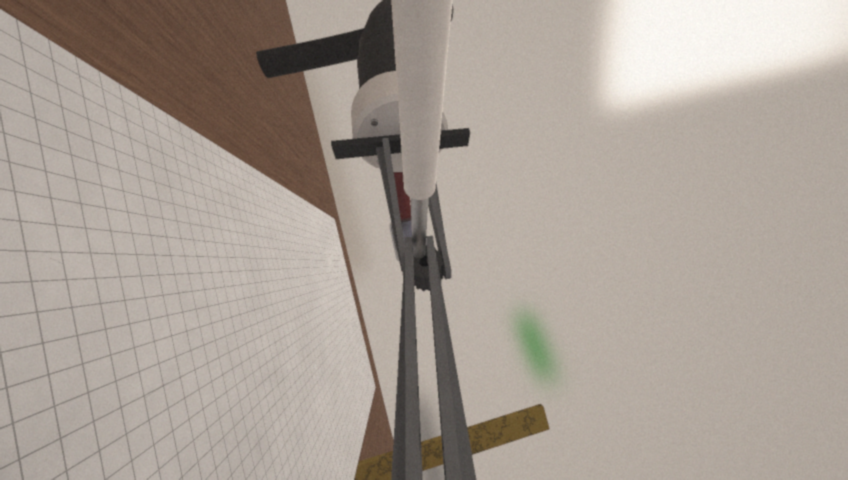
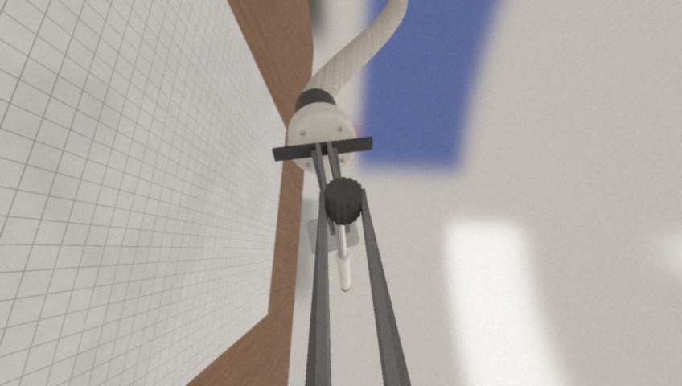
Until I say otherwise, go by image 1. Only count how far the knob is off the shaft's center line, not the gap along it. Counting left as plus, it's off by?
-3.1 mm
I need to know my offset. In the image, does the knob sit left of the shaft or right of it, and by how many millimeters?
Right of it, 3.1 mm
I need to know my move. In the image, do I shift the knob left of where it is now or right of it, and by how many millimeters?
Left of it, 3.1 mm
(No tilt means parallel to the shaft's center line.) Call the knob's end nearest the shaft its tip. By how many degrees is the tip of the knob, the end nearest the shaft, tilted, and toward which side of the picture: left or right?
5° to the left
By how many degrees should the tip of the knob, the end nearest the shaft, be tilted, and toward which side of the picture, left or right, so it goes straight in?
5° to the right
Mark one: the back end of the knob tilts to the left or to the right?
right
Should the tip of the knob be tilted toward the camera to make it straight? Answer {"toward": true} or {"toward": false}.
{"toward": true}
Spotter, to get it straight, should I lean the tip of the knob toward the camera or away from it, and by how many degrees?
Toward the camera, 7°
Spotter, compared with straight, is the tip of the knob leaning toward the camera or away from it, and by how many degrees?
Away from the camera, 7°
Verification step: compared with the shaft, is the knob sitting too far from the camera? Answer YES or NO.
NO
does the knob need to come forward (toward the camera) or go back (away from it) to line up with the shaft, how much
back, 1.5 mm
